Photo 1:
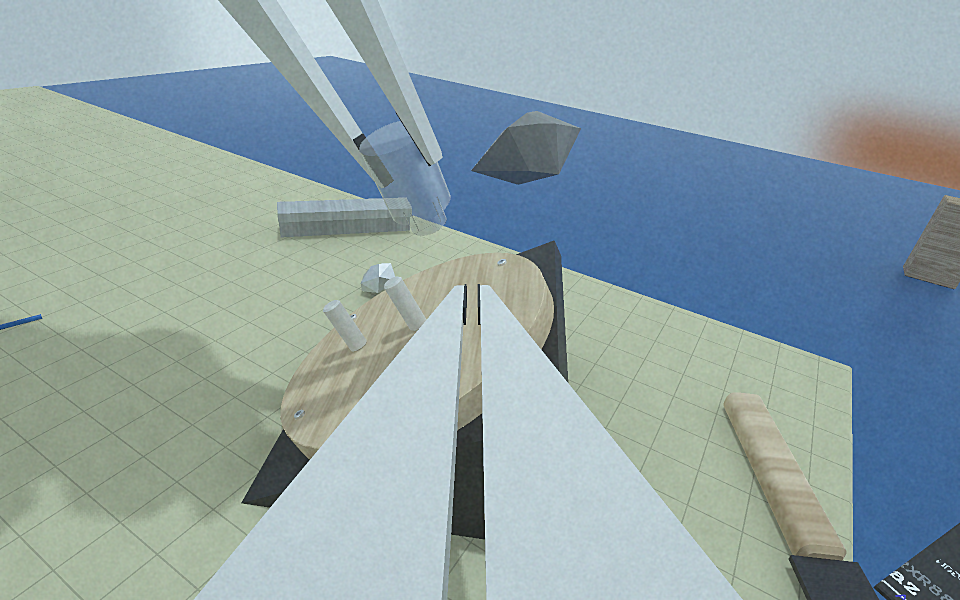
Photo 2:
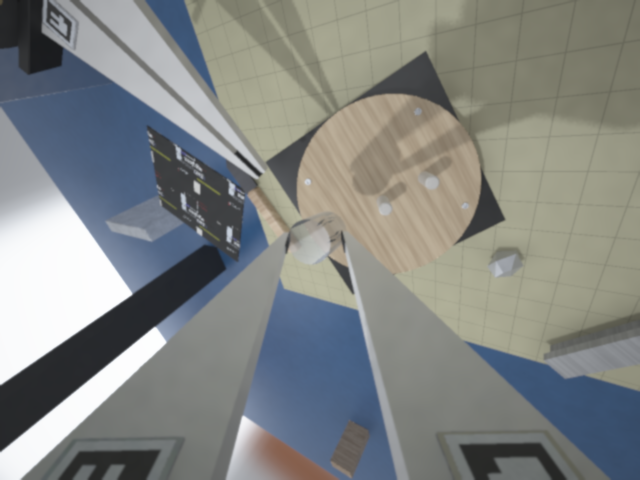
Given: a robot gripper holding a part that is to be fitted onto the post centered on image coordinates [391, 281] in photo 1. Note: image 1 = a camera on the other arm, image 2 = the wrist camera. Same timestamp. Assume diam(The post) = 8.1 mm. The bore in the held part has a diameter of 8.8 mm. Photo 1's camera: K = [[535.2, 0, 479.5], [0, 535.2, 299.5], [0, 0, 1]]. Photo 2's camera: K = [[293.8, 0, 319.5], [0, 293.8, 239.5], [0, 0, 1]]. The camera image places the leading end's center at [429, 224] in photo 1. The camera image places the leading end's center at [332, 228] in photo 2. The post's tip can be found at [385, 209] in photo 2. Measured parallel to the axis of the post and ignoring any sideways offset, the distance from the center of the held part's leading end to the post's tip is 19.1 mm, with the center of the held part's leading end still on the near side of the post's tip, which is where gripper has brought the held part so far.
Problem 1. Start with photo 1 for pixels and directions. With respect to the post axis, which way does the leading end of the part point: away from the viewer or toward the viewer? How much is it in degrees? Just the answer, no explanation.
Away, 15 degrees
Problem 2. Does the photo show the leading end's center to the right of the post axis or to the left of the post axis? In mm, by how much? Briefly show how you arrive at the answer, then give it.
Leading end at [429, 224], post at [391, 281]
Gap along the axis ≈ 19.1 mm
Pushed straight on, it lands at [453, 269]
Its miss has a component of 59.6 px to the right
Scale that way ≈ 2.6 px/mm
Offset = 59.6 / 2.6 = 22.9 mm
=> Right, 22.9 mm
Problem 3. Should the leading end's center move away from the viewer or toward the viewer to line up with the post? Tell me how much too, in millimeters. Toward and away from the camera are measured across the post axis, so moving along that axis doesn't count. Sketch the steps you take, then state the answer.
Photo 1: leading end at [429, 224], post at [391, 281]
Photo 2: leading end at [332, 228], post at [385, 209]
Let g be the gap along the axis, d the offset away from photo 1's camera, and s the offset to the right in photo 1
s ≈ 22.9 mm
In photo 1 it looks 10.2 mm out along the axis: 0.94 g + 0.33 d - 0.02 s = 10.2
In photo 2 it looks -1.8 mm out along the axis: 0.26 g + 0.82 d + 0.51 s = -1.8
Solving: g = 19.3 mm, d = -22.5 mm
=> Away, 22.5 mm
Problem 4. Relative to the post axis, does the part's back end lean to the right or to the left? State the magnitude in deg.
Right, 4 degrees
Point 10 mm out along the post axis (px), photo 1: [379, 260]
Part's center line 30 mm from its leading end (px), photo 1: [396, 149]
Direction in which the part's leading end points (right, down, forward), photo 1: [0.28, 0.70, 0.65]
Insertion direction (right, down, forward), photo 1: [0.43, 0.79, 0.44]
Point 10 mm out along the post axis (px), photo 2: [387, 213]
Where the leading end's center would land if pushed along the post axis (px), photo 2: [334, 219]
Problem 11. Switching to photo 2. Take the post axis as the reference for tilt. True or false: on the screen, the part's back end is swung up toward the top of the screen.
True
